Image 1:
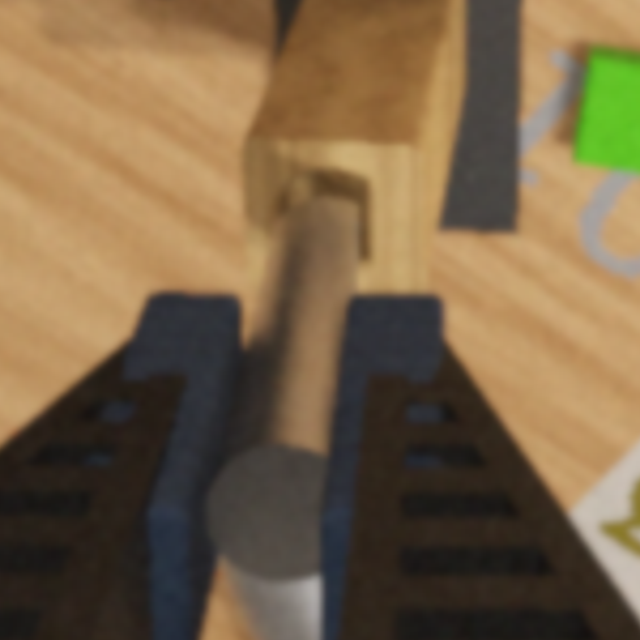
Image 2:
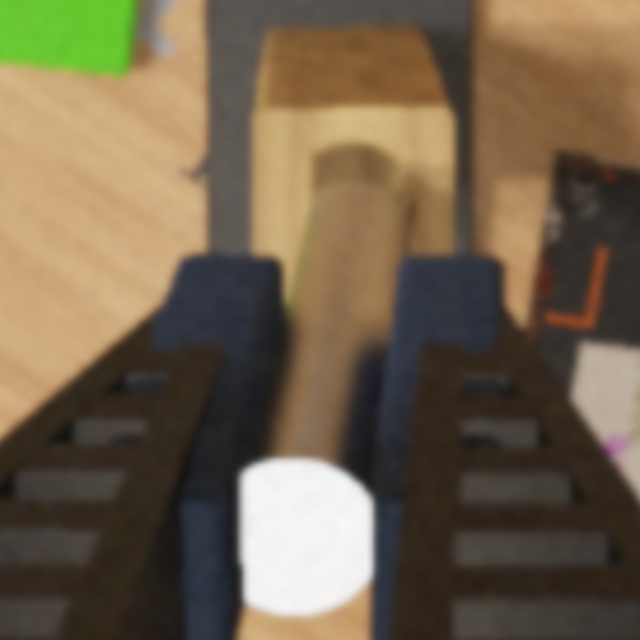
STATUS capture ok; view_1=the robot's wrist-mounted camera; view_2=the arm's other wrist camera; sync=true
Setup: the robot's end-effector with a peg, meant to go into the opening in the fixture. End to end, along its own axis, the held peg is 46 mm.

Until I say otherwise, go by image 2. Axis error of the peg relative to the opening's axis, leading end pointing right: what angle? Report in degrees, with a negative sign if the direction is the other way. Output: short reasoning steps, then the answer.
Leading end at [349, 239]
30 mm back along its center line: [317, 411]
If it were straight, that would be at [358, 348]
The difference has a component of 40.8 px left
At about 13.64 px/mm, that's 40.8 / 13.64 = 3.0 mm
Its rear end leans asin(3.0 / 30) = 6° that way, so its leading end points right
Answer: 6

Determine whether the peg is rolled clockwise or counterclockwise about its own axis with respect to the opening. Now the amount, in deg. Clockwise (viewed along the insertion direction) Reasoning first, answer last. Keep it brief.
Across its leading end, its midline runs from [300, 238] to [399, 239]
Matched to the opening, that would run from [300, 238] to [399, 239]
So it's rolled about 0°
Answer: 0 deg

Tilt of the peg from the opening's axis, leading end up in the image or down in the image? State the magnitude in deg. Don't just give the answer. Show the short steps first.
Leading end at [349, 239]
30 mm back along its center line: [317, 411]
If it were straight, that would be at [358, 348]
The difference has a component of 63.4 px down in the image
At about 13.26 px/mm, that's 63.4 / 13.26 = 4.8 mm
Its rear end leans asin(4.8 / 30) = 9° that way, so its leading end points up in the image
Answer: Up, 9 deg
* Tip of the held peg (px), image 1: [326, 250]
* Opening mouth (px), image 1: [333, 221]
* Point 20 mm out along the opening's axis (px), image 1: [298, 339]
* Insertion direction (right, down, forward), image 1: [0.09, -0.38, 0.92]
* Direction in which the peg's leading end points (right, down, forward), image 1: [-0.01, -0.23, 0.97]
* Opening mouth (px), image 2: [353, 205]
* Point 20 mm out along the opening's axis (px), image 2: [359, 266]
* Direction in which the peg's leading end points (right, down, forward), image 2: [-0.01, -0.23, 0.97]
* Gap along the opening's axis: 7.1 mm
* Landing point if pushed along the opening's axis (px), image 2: [348, 218]
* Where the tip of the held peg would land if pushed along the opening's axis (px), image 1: [338, 211]
